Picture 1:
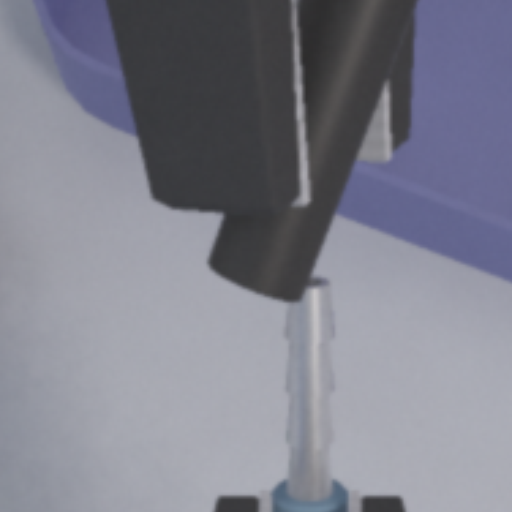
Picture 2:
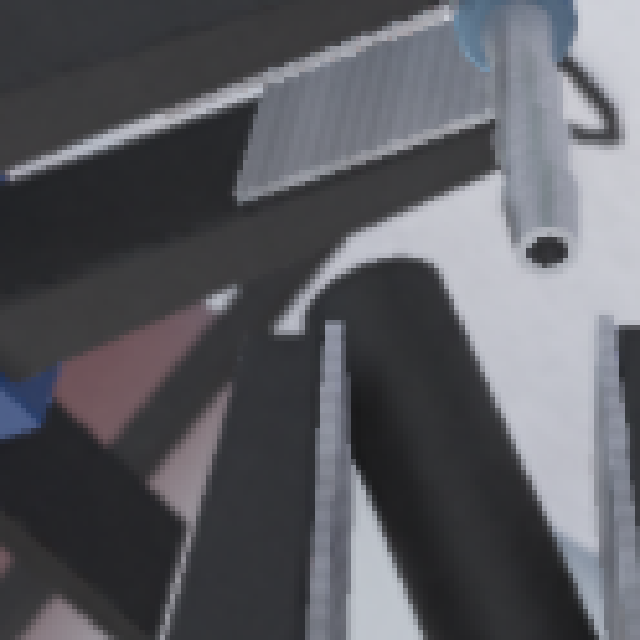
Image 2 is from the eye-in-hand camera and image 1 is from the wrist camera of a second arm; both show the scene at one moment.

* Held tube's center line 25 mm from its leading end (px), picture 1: (342, 44)
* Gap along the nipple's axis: 4 mm
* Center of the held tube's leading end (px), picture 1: (254, 283)
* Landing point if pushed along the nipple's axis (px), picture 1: (254, 315)

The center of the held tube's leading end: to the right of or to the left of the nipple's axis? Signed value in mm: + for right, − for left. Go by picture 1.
-6

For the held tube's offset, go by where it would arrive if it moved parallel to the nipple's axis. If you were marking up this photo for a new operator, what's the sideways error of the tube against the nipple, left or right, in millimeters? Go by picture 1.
Left, 6 mm
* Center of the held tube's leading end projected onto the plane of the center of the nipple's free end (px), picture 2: (369, 266)

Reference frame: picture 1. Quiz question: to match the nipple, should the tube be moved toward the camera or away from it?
Away from it

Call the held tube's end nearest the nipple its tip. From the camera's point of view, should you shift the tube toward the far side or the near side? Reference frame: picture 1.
The far side
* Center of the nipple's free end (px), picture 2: (547, 251)
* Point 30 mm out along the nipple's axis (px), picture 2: (590, 565)
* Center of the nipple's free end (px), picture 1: (309, 282)
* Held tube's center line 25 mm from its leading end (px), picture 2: (494, 599)
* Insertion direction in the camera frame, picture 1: [0.00, 0.86, 0.51]

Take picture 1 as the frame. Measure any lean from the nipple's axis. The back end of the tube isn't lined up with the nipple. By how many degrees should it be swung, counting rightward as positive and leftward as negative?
-21.6°
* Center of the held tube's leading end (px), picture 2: (371, 299)

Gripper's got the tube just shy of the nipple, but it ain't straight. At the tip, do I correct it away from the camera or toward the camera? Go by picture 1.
Away

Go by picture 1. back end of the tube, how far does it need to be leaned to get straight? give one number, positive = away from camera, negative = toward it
-7.3°

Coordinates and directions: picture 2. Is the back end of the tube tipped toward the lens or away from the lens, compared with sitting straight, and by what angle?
Away from the lens, 16.4°

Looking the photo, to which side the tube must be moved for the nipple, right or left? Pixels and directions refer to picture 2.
Right

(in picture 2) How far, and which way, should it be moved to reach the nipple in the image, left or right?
13 mm right
